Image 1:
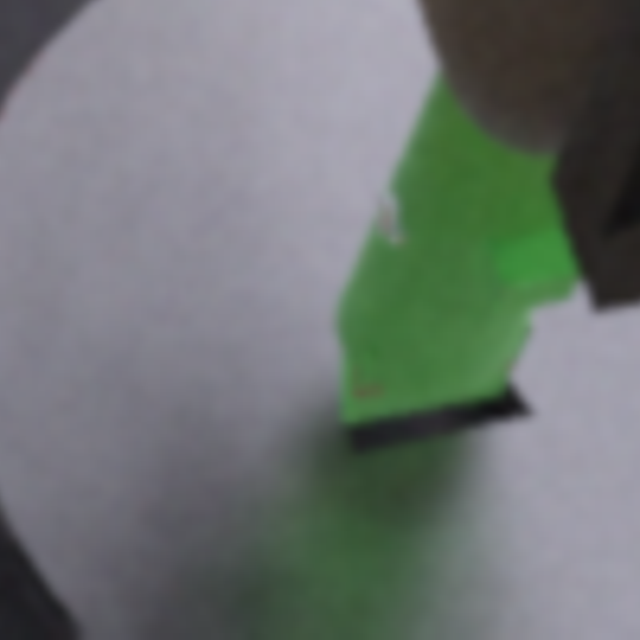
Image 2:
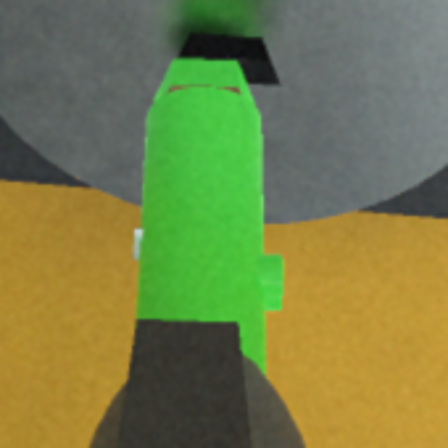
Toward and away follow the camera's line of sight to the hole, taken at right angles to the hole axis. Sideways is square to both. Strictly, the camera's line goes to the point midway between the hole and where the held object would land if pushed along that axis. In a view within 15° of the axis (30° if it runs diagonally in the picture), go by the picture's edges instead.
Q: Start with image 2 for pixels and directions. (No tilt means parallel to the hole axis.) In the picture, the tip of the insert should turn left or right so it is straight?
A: right
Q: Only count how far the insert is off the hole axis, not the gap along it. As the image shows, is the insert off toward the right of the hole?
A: No
